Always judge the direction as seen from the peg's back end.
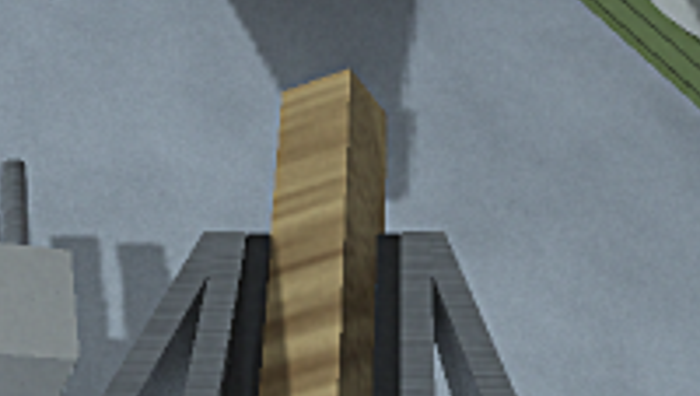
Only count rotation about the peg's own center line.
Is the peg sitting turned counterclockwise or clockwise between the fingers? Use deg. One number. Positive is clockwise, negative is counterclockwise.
-27
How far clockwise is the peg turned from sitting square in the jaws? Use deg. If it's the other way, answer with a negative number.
-27
